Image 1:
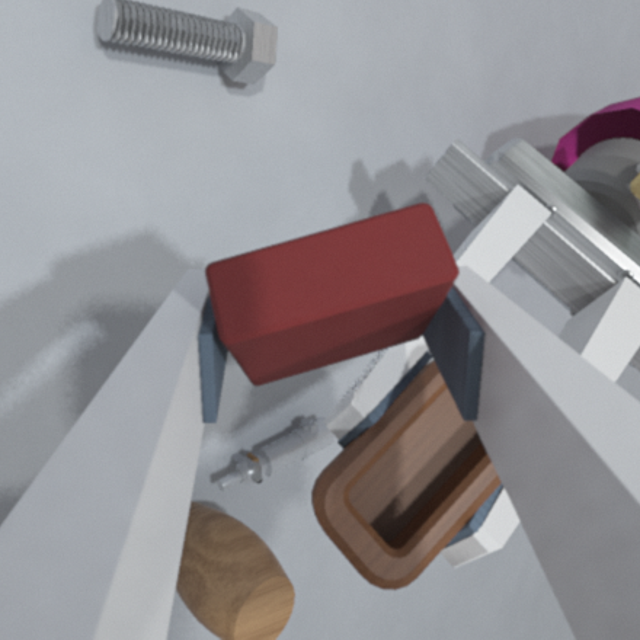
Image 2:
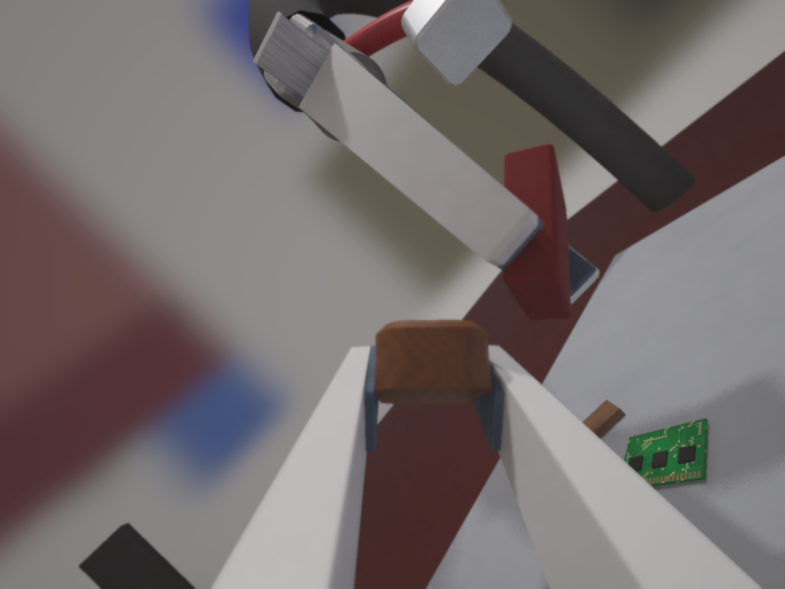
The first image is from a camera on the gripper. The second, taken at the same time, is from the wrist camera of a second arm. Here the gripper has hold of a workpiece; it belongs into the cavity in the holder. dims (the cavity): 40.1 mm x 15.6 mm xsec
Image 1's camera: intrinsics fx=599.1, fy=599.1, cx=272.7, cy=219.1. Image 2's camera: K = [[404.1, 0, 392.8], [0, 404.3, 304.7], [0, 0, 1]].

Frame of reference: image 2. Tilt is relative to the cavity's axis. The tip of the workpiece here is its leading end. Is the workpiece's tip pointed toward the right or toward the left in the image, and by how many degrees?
Toward the left, 5.4°

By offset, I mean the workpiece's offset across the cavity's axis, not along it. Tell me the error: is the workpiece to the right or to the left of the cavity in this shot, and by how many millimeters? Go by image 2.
To the right, 33.7 millimeters
